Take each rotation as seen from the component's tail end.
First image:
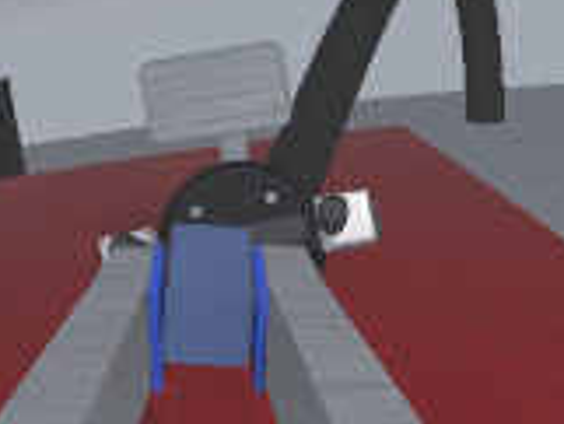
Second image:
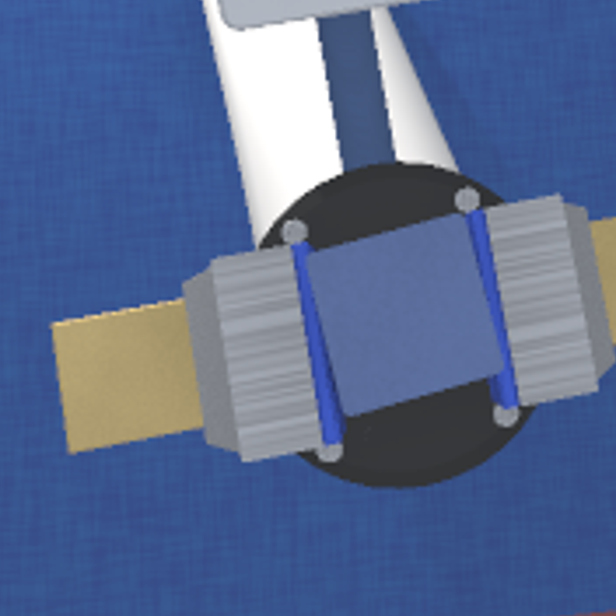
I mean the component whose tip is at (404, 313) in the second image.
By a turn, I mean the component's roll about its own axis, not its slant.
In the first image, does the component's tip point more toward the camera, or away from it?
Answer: away
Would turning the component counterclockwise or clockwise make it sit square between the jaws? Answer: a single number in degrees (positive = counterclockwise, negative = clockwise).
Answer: 5
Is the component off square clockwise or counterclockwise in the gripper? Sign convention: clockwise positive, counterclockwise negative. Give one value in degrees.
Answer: 5
